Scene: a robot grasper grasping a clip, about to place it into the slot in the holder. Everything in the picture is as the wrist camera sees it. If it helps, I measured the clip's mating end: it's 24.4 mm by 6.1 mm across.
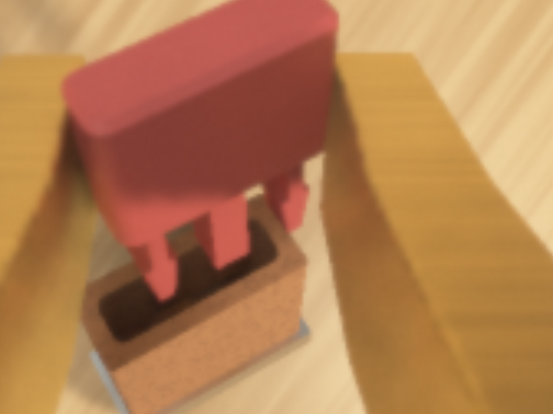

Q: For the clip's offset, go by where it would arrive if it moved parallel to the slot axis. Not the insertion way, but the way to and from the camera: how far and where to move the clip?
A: 2.1 mm closer to the camera
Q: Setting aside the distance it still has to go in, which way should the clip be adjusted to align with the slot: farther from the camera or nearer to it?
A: Nearer
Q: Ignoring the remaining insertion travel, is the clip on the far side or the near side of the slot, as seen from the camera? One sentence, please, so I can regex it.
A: It is on the far side.
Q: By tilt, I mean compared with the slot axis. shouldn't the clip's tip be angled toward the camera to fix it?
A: no
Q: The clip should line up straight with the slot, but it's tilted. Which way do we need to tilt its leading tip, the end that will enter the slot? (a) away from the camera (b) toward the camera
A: a
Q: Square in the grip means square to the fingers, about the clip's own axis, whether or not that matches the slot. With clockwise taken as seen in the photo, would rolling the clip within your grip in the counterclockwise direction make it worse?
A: Yes
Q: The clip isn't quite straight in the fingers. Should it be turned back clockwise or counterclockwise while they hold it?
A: It should be turned back clockwise, 29 degrees.
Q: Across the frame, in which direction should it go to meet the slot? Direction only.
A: left
